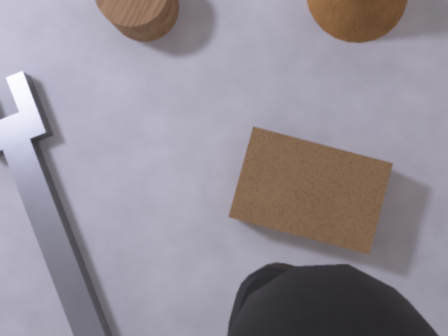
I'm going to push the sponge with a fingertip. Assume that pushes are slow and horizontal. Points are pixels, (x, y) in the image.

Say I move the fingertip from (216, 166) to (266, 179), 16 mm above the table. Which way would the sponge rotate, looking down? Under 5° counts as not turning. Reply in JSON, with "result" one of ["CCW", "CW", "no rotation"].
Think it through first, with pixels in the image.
In the image, it goes mostly right.
The center of mass is at (311, 191).
The push's line passes through the center of mass.
Pushing right, through the center of mass, slides it with almost no turn.
Answer: {"result": "no rotation"}
